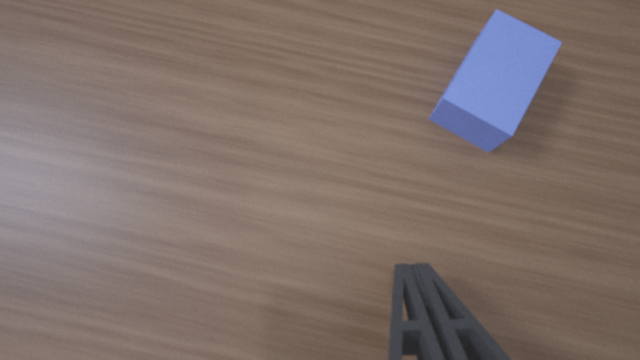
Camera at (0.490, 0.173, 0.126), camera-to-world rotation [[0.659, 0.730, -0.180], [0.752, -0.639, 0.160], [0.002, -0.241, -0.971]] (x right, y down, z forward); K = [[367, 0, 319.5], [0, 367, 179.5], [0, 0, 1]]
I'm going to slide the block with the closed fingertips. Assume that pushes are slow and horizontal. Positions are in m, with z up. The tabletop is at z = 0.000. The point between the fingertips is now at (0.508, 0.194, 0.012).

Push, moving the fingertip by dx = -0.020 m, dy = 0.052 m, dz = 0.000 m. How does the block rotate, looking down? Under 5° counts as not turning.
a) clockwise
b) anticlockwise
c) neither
c

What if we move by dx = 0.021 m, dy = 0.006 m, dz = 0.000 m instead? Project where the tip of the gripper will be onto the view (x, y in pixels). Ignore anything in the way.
(475, 307)
